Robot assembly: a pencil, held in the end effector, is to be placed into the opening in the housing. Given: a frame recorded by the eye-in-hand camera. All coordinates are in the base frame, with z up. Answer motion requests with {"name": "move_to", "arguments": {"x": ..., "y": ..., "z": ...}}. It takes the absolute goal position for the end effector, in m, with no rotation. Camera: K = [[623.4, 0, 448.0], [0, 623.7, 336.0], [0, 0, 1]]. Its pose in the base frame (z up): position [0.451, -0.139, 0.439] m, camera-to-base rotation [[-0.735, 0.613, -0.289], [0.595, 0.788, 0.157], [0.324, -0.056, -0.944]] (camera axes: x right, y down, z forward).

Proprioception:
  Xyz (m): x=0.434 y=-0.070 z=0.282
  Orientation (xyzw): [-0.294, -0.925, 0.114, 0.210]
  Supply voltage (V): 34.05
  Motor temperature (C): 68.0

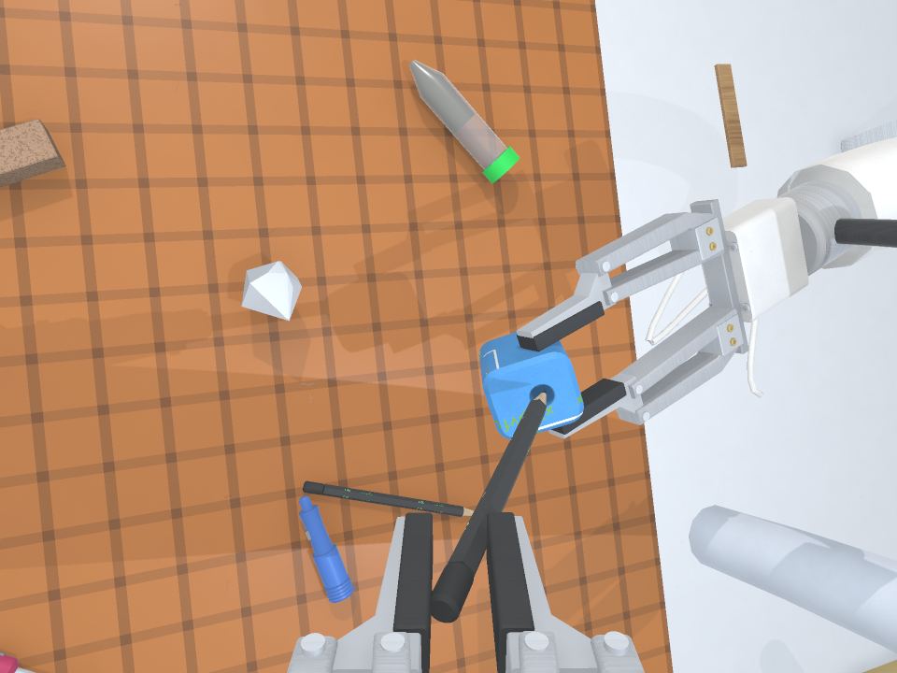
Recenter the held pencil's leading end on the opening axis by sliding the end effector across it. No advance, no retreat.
{"name": "move_to", "arguments": {"x": 0.437, "y": -0.065, "z": 0.280}}
